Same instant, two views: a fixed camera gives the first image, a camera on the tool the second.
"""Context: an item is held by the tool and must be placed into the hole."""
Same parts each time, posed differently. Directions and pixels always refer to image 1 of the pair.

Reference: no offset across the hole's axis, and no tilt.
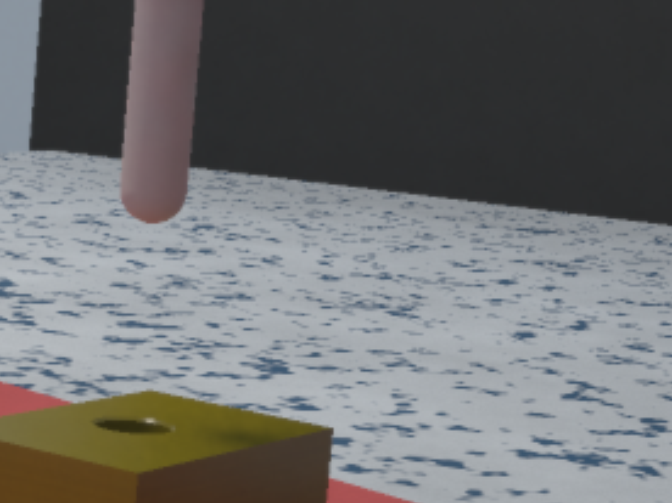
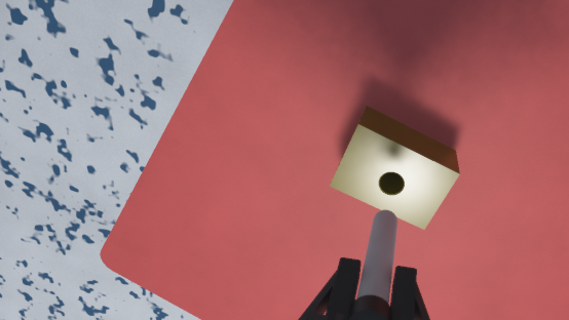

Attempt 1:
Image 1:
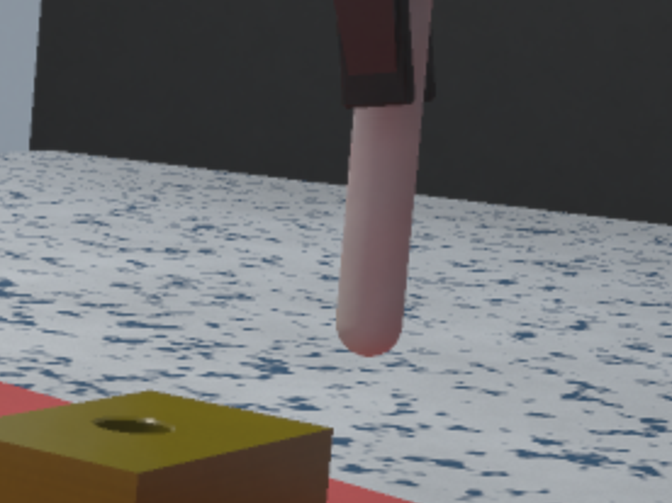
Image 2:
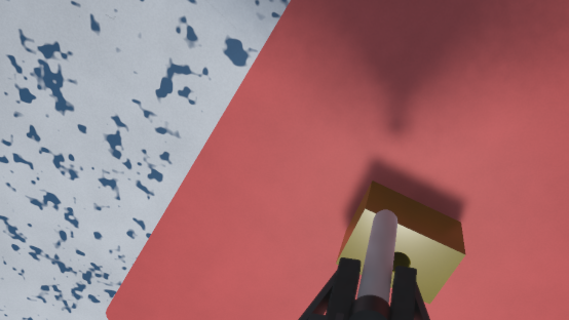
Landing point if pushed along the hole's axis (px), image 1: [358, 444]

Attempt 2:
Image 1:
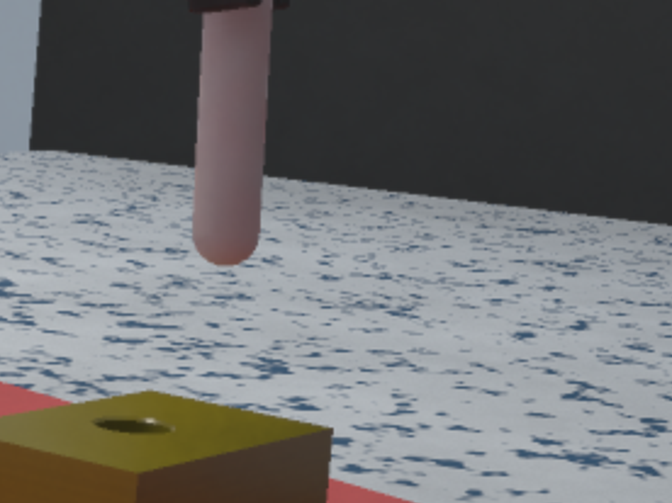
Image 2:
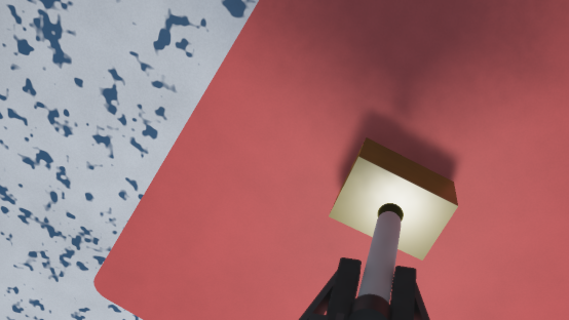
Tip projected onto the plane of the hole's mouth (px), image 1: [209, 435]

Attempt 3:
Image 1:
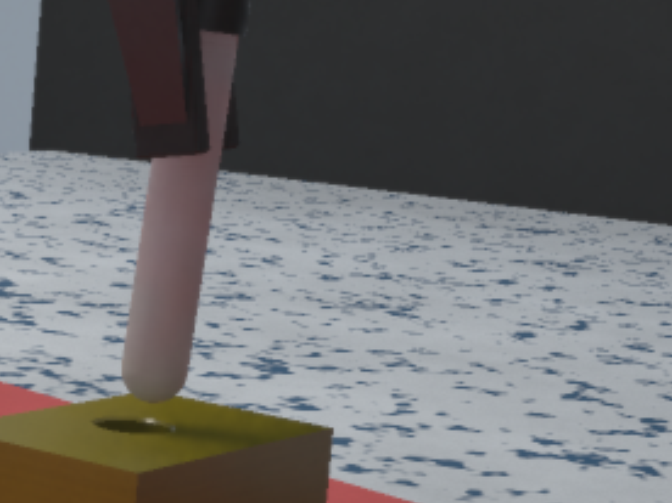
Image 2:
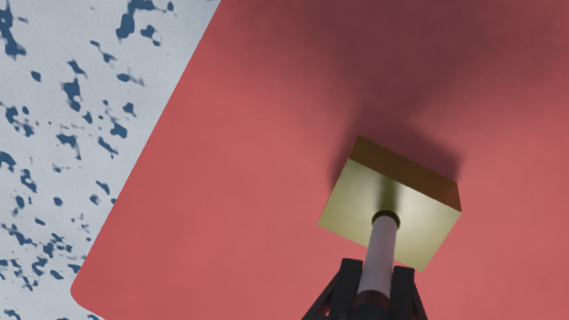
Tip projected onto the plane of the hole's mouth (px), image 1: [147, 426]

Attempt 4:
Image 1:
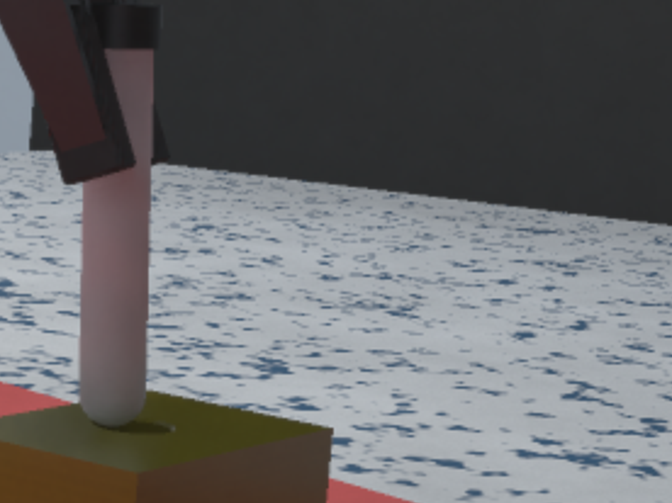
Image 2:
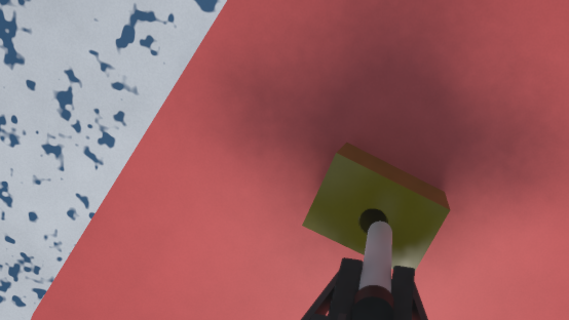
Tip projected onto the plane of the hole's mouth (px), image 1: [111, 426]
